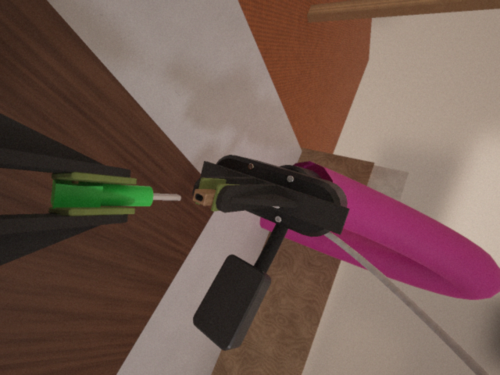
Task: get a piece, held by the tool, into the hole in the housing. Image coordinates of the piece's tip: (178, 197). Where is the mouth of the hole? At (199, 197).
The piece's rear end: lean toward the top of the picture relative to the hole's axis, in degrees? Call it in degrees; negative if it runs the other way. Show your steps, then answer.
Tip at (178, 197)
30 mm back along its center line: (103, 194)
If it were straight, that would be at (111, 199)
The difference has a component of 5.4 px toward the top of the picture
At about 2.8 px/mm, that's 5.4 / 2.8 = 1.9 mm
Its rear end leans asin(1.9 / 30) = 4° that way, so its tip points toward the bottom of the picture
=> 4

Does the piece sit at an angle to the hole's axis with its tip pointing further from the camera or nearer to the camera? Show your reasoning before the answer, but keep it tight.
If it were straight, the piece would be seen about 48° from end-on
It's seen about 61° from end-on
Its rear end leans 61 - 48 = 13° further from the camera, so its tip points nearer to the camera
=> nearer

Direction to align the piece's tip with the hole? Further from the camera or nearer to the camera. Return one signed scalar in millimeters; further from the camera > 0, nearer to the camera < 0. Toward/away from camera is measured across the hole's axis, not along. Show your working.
Tip at (178, 197), hole at (199, 197)
Gap along the axis ≈ 9.7 mm
Pushed straight in, it lands at (194, 196)
Its miss has a component of 4.9 px further from the camera
Scale that way ≈ 1.49 px/mm
Offset = 4.9 / 1.49 = 3.3 mm
=> -3.3

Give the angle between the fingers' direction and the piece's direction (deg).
15

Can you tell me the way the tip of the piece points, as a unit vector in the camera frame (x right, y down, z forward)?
[0.70, 0.06, 0.72]

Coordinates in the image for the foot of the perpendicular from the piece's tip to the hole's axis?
(183, 197)

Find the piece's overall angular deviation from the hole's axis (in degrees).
14
